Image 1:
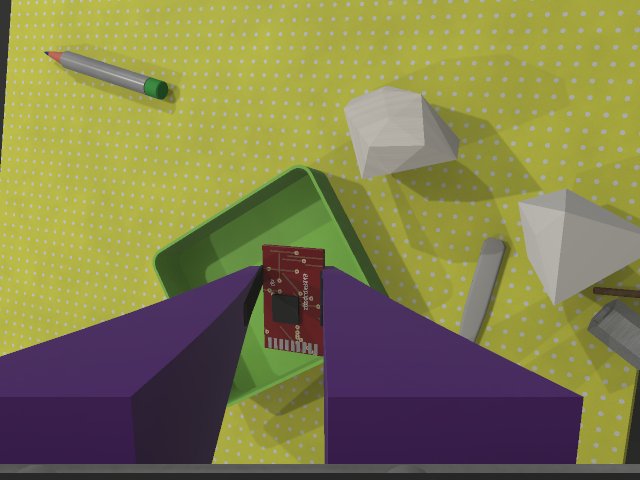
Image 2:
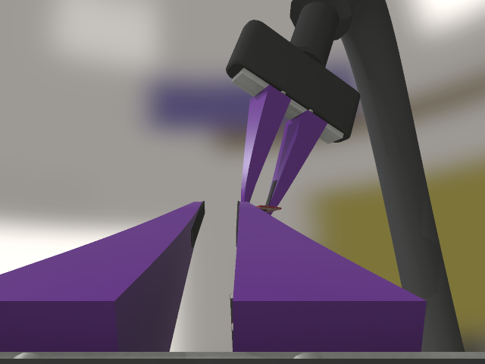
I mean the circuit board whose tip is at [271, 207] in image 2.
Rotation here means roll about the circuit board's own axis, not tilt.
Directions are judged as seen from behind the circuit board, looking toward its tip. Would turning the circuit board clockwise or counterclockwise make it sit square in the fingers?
Counterclockwise

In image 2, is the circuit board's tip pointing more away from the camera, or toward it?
Toward

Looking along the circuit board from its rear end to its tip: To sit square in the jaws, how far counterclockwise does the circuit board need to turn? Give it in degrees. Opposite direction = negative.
19.7
